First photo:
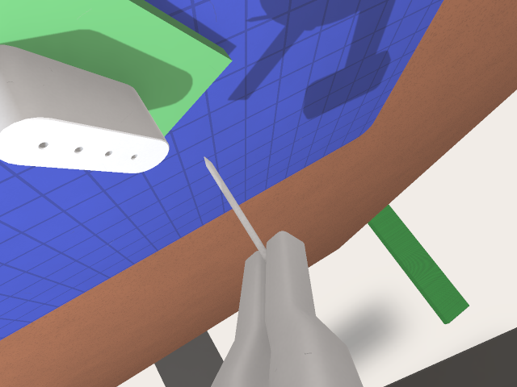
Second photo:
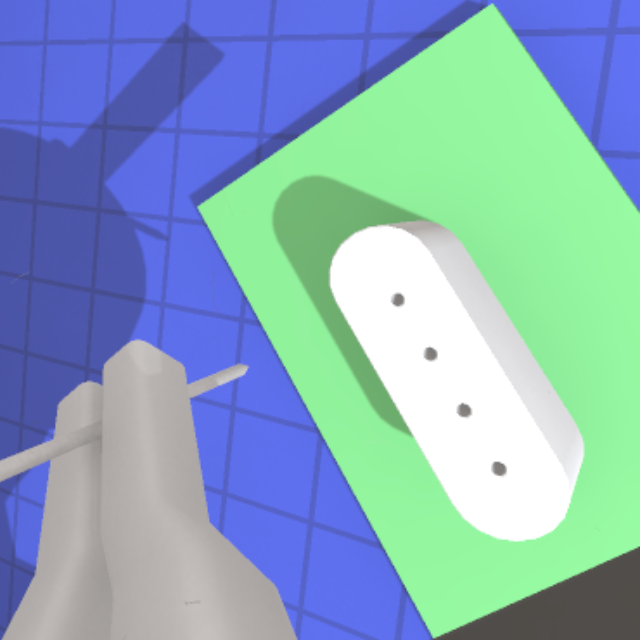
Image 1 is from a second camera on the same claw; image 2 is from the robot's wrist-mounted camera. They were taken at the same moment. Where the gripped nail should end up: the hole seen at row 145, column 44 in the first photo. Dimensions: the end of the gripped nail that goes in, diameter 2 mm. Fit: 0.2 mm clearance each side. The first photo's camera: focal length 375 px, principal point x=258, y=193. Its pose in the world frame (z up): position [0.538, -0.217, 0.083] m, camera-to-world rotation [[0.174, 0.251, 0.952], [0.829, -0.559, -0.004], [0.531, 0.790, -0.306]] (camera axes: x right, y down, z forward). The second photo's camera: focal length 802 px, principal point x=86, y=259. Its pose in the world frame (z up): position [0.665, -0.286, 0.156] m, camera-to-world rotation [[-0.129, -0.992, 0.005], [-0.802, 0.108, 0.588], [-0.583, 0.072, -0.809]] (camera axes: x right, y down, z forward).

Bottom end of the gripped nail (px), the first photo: x=204, y=156
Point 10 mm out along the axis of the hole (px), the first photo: x=57, y=174
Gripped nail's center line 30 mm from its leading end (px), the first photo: x=254, y=236
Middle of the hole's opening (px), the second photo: x=497, y=469
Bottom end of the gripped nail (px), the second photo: x=247, y=366
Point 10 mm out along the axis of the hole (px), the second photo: x=487, y=487
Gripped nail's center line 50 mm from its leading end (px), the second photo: x=78, y=437
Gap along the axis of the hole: 18.9 mm
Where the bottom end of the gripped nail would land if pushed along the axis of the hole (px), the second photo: x=289, y=348
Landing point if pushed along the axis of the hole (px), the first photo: x=176, y=113
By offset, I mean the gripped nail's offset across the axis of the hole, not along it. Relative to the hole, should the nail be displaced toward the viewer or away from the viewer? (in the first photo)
Toward the viewer
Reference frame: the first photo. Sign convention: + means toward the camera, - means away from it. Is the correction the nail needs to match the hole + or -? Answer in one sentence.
The correction is +.
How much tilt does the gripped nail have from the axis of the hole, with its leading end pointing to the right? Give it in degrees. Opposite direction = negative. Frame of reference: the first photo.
1
